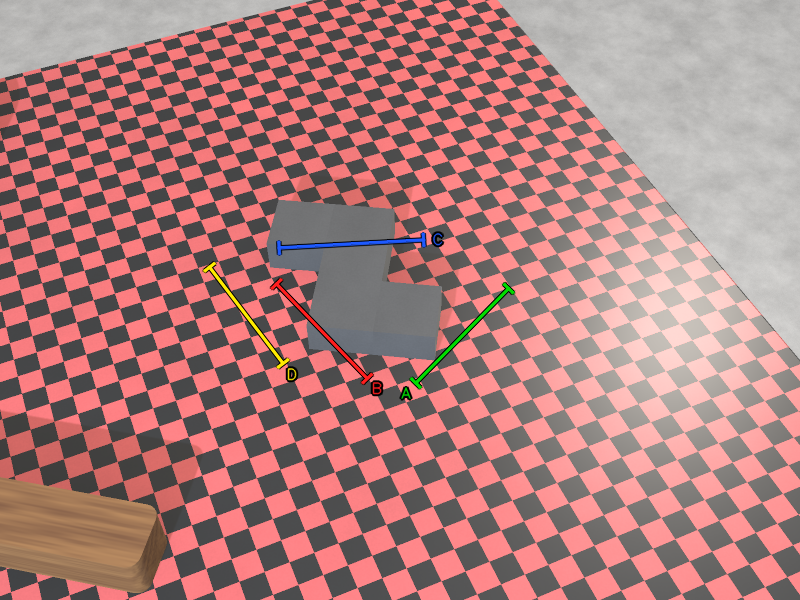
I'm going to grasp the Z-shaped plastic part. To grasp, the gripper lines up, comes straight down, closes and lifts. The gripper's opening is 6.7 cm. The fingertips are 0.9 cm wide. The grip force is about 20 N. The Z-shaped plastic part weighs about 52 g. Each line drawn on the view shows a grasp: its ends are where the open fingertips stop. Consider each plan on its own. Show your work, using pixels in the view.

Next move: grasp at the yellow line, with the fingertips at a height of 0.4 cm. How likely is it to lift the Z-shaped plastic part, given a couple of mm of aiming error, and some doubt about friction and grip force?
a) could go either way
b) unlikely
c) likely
Open fingertips: [209, 267] and [283, 363]
Way in: clear.
Between the pads: nothing. They close 1.0 cm to the side of it.
Answer: b

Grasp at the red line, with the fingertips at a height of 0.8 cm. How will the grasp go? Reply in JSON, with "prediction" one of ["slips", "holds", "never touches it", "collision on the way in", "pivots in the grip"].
Open fingertips: [276, 283] and [367, 378]
Way in: clear.
The fingers overlap it by 0.8 cm from their tips.
They meet a corner or a slope.
That's too steep for friction to hold.
Answer: {"prediction": "slips"}
